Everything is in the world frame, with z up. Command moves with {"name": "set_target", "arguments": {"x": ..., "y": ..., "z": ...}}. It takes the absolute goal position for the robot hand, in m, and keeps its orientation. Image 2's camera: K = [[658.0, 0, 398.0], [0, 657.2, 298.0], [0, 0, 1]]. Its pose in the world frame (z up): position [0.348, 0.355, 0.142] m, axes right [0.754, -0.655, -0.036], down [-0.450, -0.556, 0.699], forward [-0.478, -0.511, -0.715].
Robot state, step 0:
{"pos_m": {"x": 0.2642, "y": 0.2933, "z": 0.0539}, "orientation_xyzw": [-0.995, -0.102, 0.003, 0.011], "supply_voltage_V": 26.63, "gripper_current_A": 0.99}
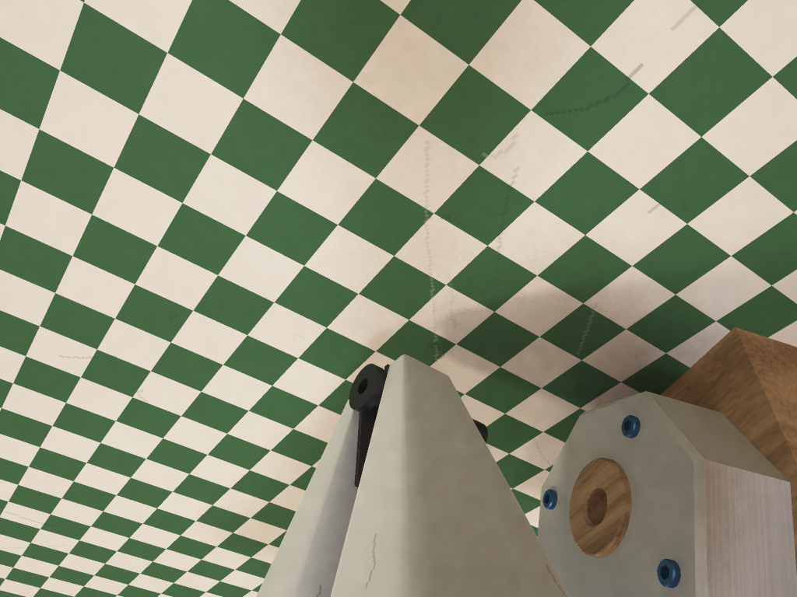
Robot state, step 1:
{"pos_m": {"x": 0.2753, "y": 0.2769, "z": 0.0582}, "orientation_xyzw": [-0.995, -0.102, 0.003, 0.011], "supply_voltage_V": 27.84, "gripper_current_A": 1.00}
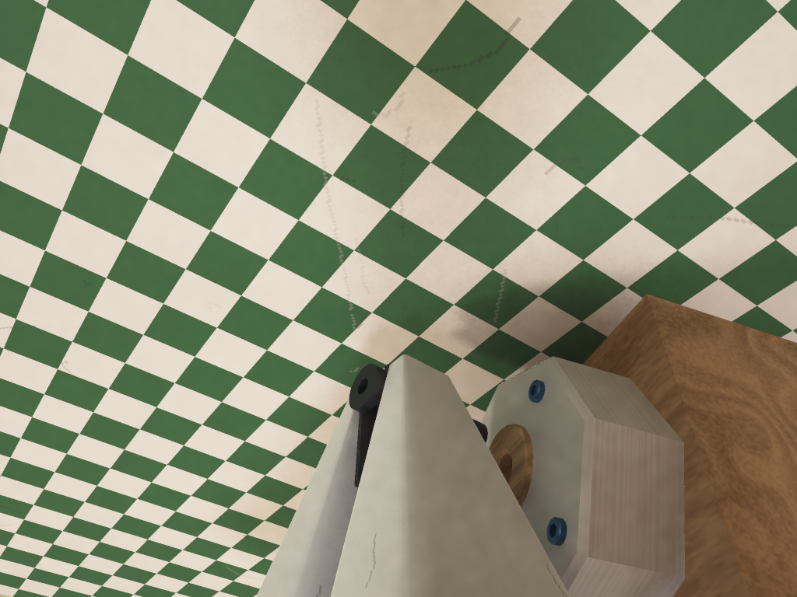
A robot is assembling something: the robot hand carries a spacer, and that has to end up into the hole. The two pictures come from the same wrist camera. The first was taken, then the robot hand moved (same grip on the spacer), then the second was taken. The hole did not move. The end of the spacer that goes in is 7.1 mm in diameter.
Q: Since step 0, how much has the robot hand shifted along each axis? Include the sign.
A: {"x": 0.0111, "y": -0.0164, "z": 0.0043}
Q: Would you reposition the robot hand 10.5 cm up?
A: {"name": "set_target", "arguments": {"x": 0.2753, "y": 0.2769, "z": 0.1632}}
